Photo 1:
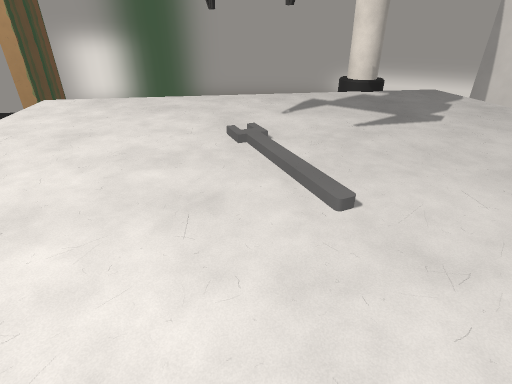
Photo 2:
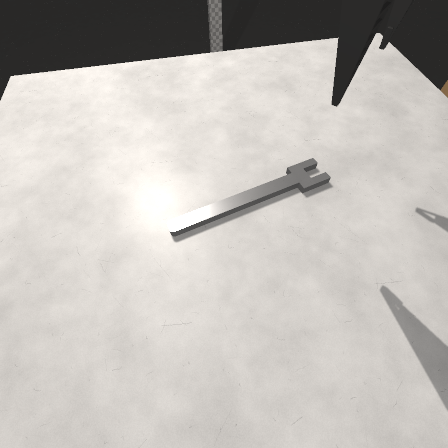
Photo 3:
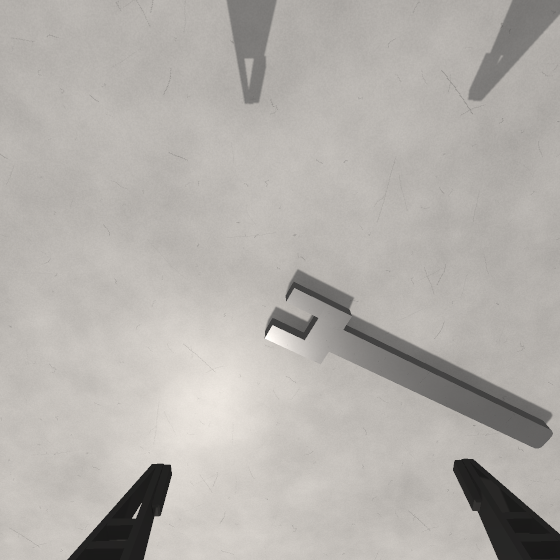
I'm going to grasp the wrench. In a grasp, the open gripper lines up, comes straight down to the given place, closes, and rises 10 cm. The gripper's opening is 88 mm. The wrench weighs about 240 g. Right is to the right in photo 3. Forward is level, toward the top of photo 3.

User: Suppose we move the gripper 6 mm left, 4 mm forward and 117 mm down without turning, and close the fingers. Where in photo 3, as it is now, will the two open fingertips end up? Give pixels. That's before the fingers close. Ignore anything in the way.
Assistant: [205, 302] and [365, 300]

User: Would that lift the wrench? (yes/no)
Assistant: no

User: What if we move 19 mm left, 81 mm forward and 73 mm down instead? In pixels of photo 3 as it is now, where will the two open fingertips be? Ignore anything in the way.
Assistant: [143, 171] and [366, 168]

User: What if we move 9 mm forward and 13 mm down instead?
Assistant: [177, 419] and [443, 415]

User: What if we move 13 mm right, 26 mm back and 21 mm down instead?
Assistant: [223, 479] and [457, 476]

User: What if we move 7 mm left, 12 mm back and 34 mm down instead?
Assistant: [175, 427] and [400, 423]

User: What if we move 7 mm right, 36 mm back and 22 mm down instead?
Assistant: [209, 499] and [436, 496]

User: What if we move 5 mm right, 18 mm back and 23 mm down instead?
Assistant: [203, 459] and [439, 455]

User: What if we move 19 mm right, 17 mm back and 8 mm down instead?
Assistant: [237, 488] and [493, 484]

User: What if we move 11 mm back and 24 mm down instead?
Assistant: [188, 444] and [425, 440]
